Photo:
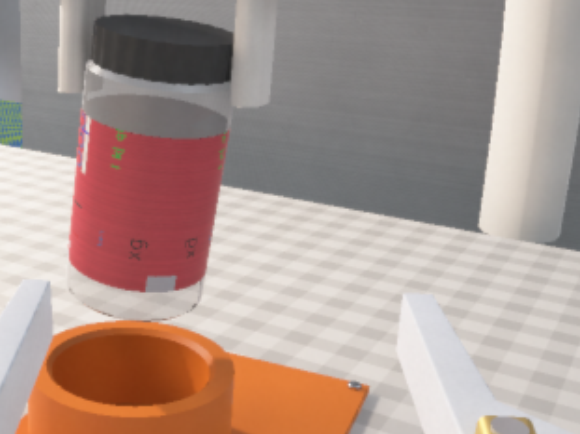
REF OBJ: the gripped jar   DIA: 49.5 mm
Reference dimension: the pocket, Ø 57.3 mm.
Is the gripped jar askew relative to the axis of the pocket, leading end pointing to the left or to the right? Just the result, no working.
Left
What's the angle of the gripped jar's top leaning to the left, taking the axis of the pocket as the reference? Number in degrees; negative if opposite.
-5
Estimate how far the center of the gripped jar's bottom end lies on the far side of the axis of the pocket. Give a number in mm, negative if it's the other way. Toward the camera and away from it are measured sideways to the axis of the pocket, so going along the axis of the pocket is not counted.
7.6
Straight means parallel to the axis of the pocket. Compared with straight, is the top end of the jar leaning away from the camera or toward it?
Toward
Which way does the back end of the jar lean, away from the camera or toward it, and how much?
Toward the camera, 6 degrees.
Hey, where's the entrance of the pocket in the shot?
[130, 363]
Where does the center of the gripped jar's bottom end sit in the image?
[133, 289]
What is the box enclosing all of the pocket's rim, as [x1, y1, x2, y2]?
[52, 329, 210, 403]
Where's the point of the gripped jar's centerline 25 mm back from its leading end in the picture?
[141, 226]
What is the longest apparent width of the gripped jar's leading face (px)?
125 px
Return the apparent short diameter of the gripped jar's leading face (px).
59 px
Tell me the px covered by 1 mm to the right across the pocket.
2.8
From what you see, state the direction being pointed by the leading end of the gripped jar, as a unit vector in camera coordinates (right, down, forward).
[-0.12, 0.92, 0.38]
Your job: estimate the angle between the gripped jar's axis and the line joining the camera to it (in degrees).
62 degrees
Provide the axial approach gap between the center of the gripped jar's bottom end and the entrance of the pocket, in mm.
25.6 mm
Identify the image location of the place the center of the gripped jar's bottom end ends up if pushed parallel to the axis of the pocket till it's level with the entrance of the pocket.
[131, 353]
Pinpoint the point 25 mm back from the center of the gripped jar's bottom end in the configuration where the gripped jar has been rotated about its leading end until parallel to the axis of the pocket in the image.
[134, 223]
